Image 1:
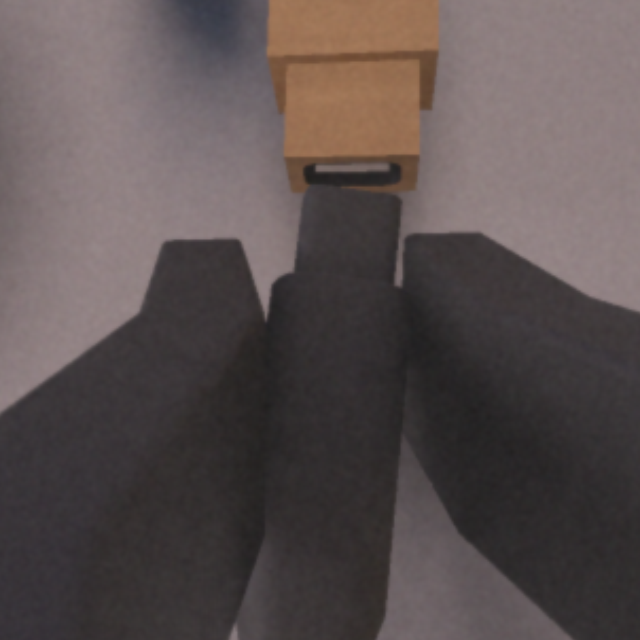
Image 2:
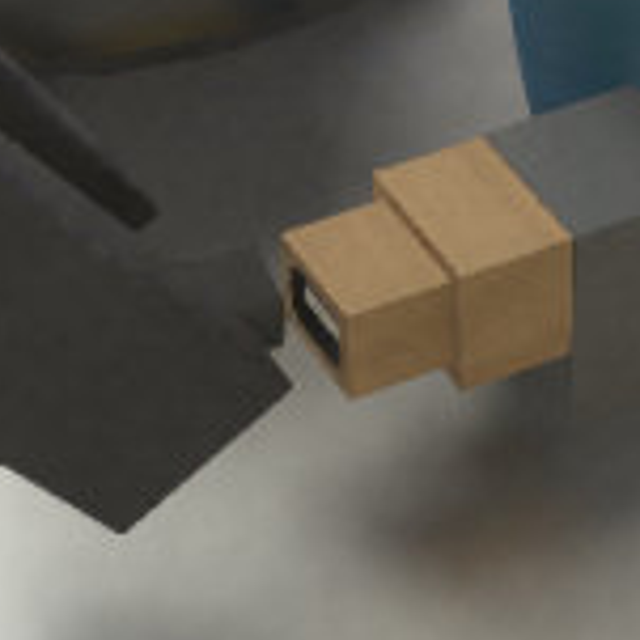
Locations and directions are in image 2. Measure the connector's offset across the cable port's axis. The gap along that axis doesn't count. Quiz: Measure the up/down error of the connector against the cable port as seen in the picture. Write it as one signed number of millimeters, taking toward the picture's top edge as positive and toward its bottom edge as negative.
+4 mm
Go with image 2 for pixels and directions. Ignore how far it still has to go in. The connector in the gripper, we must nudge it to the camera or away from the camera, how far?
Away from the camera, 3 mm.
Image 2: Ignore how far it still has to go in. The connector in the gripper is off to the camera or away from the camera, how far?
To the camera, 3 mm.
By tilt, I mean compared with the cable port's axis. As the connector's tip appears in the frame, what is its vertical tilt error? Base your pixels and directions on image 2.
Tip tilted down
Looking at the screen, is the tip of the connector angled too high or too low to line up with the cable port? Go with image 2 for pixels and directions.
Too low
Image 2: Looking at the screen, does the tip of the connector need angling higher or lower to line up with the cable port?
Higher
